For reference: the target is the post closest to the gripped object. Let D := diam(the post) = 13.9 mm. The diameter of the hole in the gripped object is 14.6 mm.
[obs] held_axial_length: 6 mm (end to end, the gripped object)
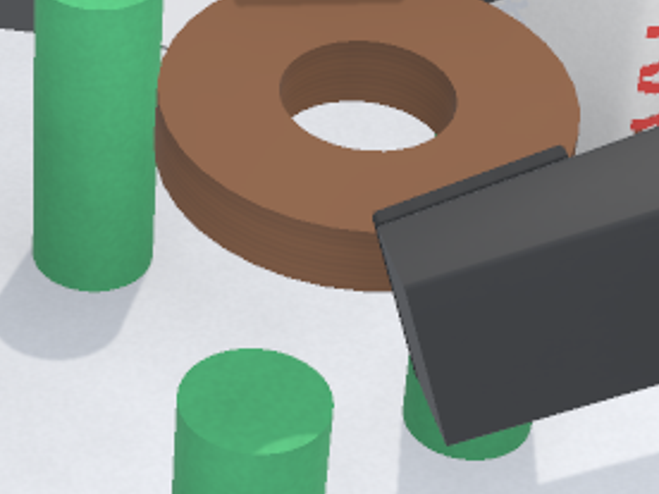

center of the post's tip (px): [255, 400]
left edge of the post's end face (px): [177, 393]
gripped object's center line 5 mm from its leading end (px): [366, 108]
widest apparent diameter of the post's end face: 157 px
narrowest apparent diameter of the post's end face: 105 px
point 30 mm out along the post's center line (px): [275, 129]
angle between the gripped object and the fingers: 72°
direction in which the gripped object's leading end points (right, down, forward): [-0.02, 0.75, 0.66]
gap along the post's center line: 26 mm
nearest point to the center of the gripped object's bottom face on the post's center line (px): [272, 170]
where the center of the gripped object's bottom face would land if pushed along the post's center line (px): [337, 384]
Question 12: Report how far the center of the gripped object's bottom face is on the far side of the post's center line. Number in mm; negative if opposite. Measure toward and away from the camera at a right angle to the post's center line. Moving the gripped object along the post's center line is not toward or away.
3
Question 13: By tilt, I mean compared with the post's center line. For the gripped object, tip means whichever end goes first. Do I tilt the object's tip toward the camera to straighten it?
Yes.
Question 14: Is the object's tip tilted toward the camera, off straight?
No.
